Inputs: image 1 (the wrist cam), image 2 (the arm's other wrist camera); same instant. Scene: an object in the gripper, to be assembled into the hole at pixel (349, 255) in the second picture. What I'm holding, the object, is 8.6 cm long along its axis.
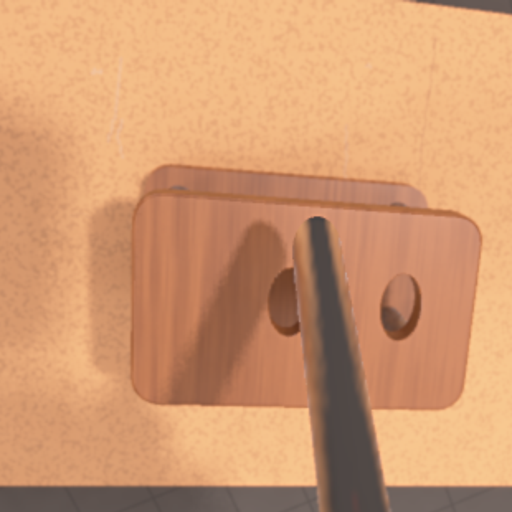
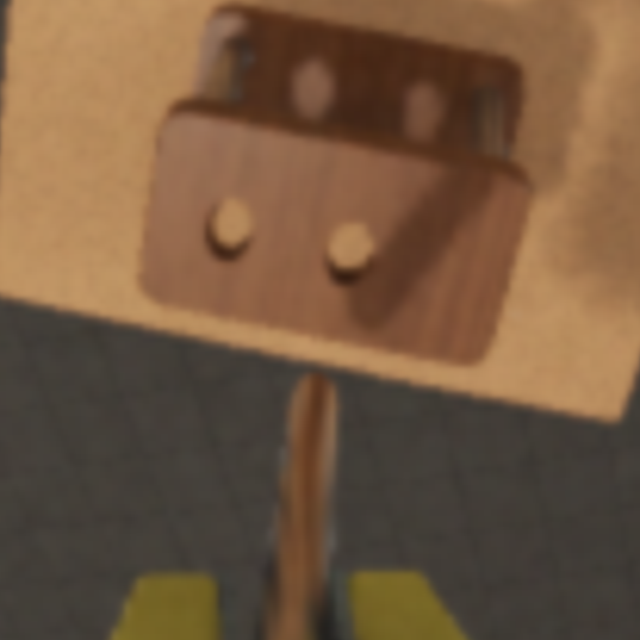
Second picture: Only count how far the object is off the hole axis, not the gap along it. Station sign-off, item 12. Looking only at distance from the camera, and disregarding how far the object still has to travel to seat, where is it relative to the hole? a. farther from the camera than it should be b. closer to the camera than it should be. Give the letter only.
a
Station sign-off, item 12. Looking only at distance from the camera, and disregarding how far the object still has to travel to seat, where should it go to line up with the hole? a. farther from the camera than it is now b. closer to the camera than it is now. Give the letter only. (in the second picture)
b
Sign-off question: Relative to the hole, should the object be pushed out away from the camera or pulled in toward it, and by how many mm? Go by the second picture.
In toward the camera, 11.0 mm
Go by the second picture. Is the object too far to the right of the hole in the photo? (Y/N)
N
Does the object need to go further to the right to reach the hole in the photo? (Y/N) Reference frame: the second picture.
Y
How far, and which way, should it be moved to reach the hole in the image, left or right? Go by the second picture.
1.0 mm right
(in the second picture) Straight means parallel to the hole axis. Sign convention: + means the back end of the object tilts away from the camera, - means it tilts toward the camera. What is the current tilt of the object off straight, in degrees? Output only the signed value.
-20.7
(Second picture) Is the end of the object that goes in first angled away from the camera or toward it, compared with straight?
away
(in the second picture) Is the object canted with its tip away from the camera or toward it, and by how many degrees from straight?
Tip away from the camera, 20.7°
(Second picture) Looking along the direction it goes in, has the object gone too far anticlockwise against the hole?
Yes
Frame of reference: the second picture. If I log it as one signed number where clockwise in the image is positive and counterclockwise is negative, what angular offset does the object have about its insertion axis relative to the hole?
-6.4°
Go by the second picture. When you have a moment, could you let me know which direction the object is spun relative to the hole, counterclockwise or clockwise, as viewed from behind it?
Counterclockwise
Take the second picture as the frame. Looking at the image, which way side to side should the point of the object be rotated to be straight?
Right
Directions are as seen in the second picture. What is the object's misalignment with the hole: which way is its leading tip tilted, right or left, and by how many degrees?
Left, 1.5 degrees
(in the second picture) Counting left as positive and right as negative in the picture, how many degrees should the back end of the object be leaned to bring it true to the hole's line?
1.5°
